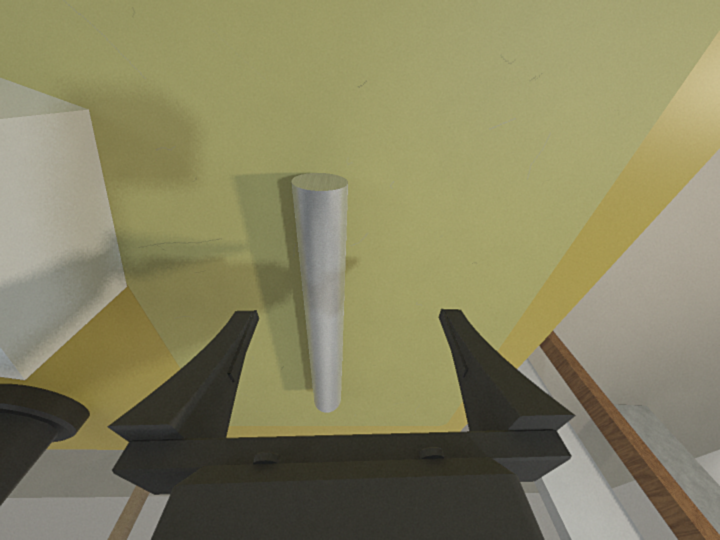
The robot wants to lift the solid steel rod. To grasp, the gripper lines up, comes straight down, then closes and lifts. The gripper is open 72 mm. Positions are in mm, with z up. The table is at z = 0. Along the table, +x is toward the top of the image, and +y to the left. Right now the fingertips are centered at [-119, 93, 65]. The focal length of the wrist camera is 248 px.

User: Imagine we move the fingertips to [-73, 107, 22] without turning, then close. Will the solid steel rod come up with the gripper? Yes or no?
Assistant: No

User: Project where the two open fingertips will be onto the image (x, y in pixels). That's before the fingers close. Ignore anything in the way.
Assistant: [227, 162] and [397, 165]

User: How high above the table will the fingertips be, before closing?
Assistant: 22 mm
